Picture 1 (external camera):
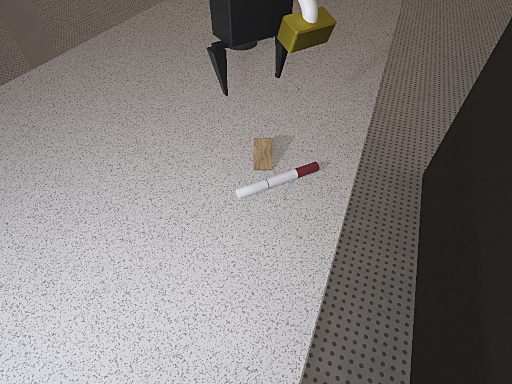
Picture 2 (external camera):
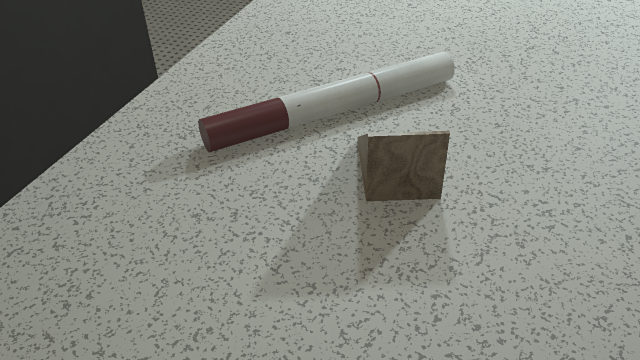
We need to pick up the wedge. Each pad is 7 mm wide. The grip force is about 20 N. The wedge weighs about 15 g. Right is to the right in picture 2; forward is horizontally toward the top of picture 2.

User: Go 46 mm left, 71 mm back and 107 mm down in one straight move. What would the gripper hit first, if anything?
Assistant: Nothing
